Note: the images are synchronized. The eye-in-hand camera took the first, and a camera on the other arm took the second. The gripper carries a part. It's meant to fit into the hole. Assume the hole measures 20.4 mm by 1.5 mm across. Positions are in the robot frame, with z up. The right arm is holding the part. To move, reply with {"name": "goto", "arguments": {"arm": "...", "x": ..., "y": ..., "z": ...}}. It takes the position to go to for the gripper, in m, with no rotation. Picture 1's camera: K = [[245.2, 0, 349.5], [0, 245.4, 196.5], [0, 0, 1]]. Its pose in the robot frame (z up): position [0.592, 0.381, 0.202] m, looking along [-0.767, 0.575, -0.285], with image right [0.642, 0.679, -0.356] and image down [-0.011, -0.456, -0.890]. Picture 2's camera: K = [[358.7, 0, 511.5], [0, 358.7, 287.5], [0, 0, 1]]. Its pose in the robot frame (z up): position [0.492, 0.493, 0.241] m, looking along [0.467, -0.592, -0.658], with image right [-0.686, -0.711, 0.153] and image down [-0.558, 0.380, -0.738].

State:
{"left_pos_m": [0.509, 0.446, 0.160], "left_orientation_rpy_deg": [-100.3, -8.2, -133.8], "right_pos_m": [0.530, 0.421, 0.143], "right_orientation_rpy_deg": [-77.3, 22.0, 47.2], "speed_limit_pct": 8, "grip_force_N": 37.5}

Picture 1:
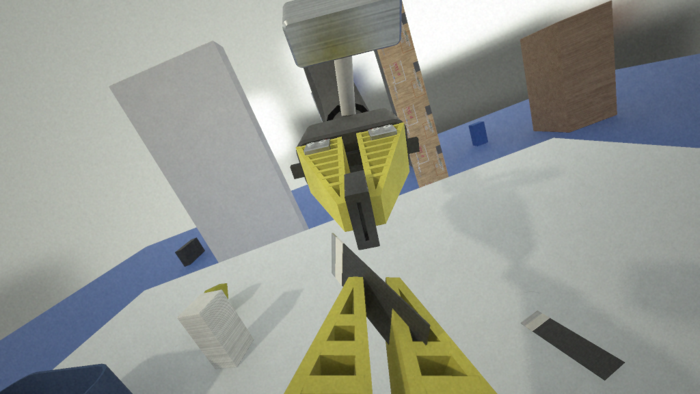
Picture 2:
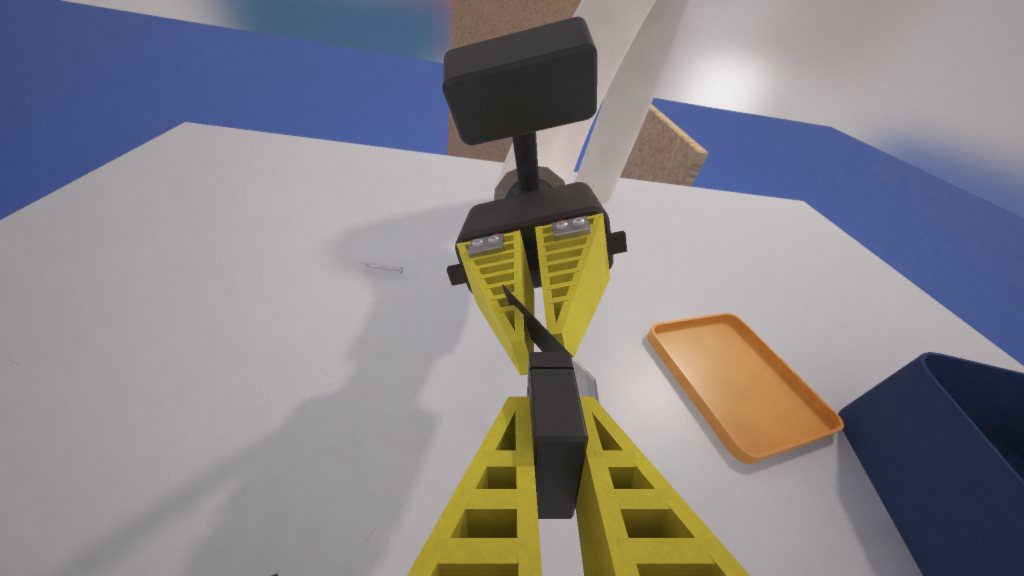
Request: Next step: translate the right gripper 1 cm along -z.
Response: {"name": "goto", "arguments": {"arm": "right", "x": 0.530, "y": 0.421, "z": 0.133}}

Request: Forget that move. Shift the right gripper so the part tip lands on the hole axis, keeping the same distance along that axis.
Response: {"name": "goto", "arguments": {"arm": "right", "x": 0.543, "y": 0.432, "z": 0.149}}
